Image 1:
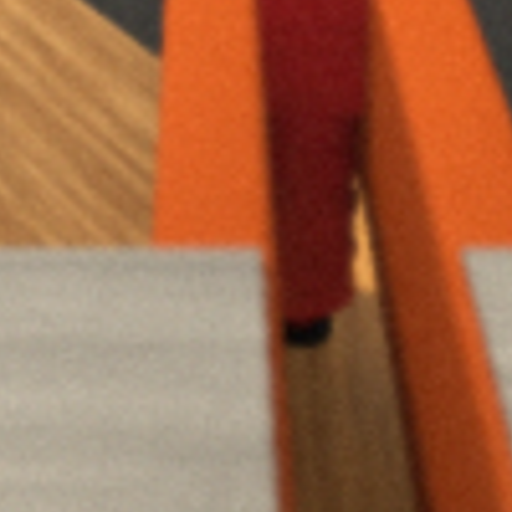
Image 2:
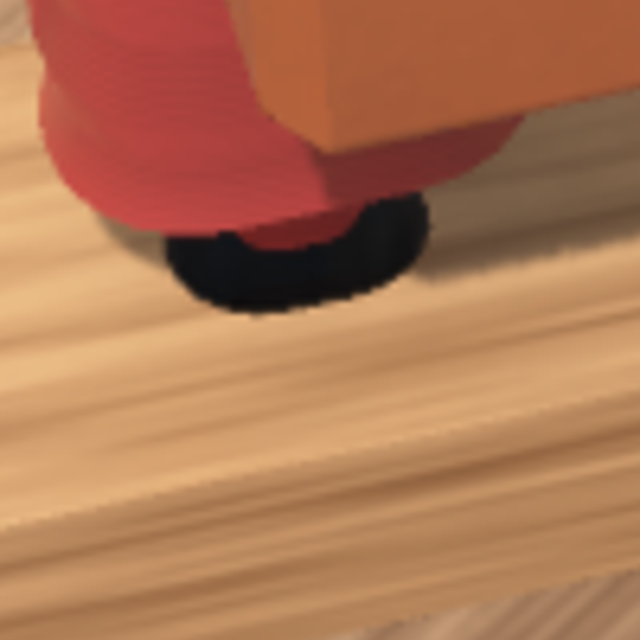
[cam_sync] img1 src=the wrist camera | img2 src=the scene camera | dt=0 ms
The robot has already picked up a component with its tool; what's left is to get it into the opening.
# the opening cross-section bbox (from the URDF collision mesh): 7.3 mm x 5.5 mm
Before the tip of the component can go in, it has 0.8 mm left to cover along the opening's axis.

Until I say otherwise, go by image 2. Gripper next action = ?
It's lined up and straight, so guide it straight in.
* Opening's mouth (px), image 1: [300, 320]
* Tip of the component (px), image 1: [300, 313]
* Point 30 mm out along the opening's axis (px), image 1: [306, 27]
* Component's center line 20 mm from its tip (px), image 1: [304, 121]
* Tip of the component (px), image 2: [295, 214]
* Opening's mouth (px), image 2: [296, 232]
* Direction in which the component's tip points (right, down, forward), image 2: [0.03, 0.75, 0.66]
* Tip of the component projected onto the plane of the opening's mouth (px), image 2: [296, 232]
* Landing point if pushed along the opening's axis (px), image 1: [300, 320]

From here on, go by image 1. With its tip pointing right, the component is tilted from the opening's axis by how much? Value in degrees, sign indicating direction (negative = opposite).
0
